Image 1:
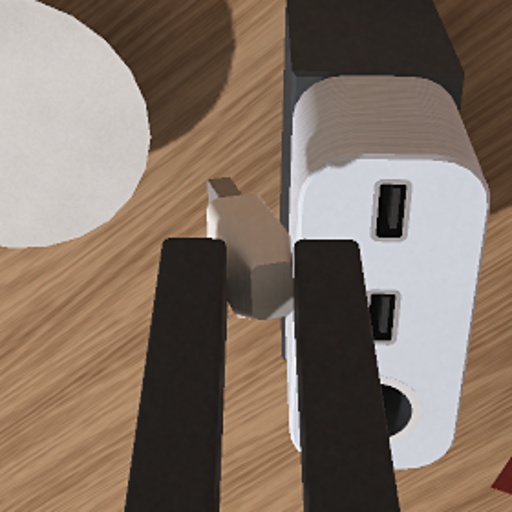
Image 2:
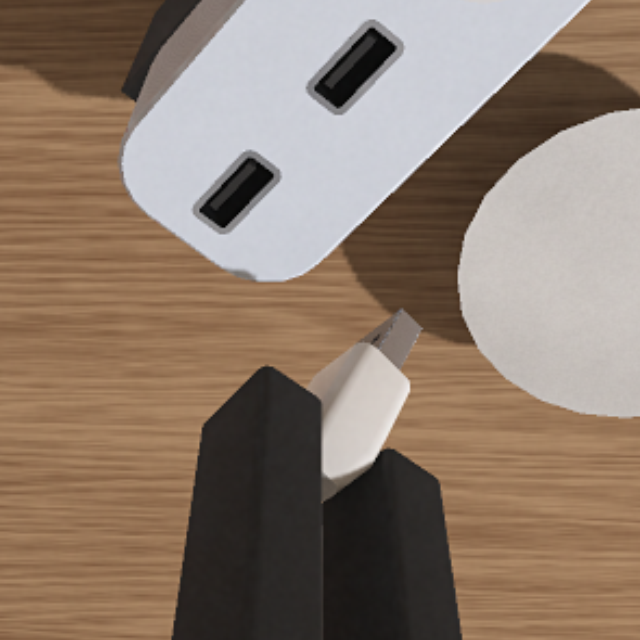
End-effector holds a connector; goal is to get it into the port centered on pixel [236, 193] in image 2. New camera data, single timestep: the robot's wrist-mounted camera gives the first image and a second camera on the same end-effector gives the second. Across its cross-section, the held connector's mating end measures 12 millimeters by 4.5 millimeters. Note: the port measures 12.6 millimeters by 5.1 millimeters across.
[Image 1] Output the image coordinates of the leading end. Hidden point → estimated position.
(220, 207)

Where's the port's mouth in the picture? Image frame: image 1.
(390, 211)

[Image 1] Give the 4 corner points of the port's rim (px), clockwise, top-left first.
(379, 183), (406, 184), (401, 237), (375, 237)

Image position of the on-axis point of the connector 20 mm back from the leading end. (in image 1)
(247, 251)

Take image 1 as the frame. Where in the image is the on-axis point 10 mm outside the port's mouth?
(398, 244)

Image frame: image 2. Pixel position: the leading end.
(387, 336)

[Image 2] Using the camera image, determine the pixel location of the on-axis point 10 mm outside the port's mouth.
(230, 226)

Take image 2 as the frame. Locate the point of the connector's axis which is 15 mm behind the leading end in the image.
(354, 394)

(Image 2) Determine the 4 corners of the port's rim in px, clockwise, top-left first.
(249, 155), (276, 175), (223, 229), (197, 210)

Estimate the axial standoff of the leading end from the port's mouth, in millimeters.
4

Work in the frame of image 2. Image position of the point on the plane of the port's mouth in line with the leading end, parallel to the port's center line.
(386, 323)

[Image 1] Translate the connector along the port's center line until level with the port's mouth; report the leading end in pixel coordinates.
(220, 196)

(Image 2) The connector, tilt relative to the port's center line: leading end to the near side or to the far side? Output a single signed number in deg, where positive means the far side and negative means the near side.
-1

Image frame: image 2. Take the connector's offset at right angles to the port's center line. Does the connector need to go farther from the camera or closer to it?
Closer to the camera, by 23 mm.

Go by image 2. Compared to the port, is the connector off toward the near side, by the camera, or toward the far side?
Toward the far side, 23 mm.

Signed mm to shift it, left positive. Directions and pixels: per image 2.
24 mm

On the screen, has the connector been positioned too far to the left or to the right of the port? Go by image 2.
It has been positioned too far to the right.

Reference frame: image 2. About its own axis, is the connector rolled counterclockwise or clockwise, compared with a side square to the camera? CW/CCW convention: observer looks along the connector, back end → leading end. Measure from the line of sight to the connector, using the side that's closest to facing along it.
clockwise

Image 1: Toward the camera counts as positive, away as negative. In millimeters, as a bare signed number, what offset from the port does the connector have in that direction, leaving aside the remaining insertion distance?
6

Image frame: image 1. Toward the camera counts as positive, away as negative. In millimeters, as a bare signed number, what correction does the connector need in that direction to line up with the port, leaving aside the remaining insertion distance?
-6
